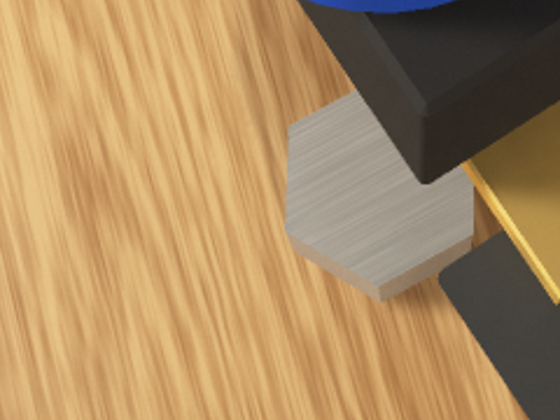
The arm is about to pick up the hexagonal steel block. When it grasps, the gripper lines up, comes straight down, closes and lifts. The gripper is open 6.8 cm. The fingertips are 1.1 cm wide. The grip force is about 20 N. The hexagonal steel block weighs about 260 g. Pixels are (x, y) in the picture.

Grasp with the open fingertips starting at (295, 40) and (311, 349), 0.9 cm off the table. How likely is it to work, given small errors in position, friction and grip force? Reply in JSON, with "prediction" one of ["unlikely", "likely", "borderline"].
{"prediction": "borderline"}
